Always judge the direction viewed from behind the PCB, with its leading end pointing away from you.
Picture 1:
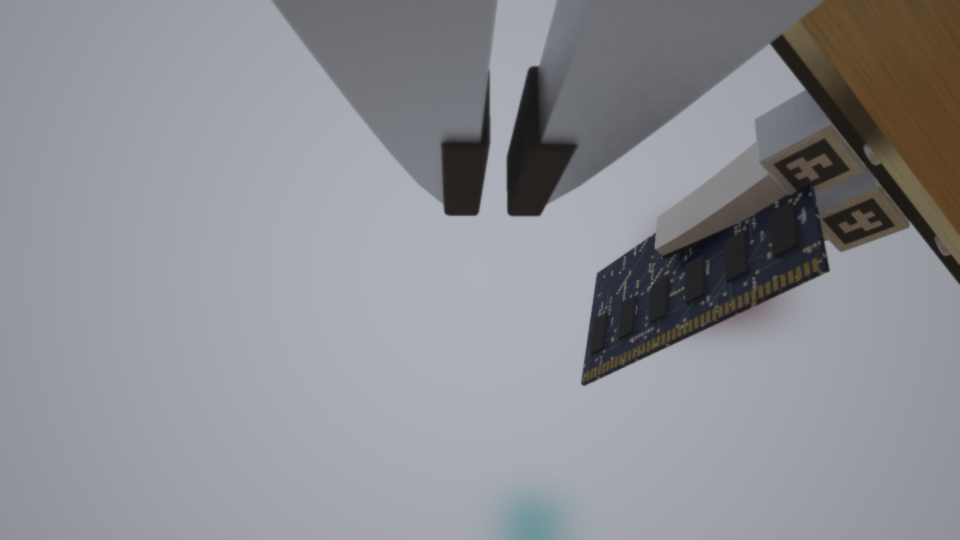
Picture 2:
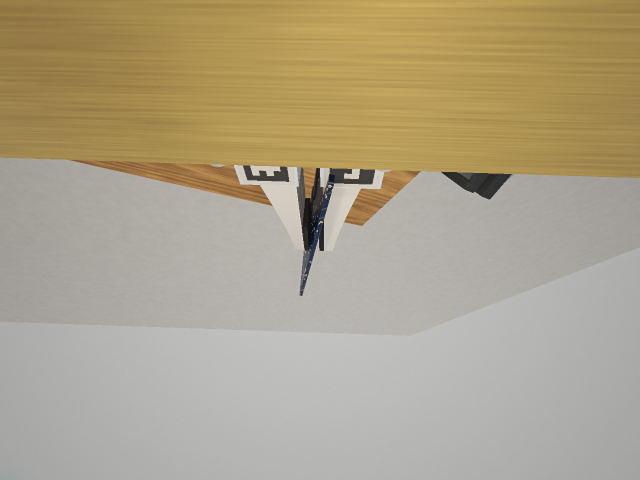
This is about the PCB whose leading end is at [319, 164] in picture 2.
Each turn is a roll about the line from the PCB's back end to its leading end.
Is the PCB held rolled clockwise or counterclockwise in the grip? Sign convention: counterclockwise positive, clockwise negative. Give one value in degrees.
-9
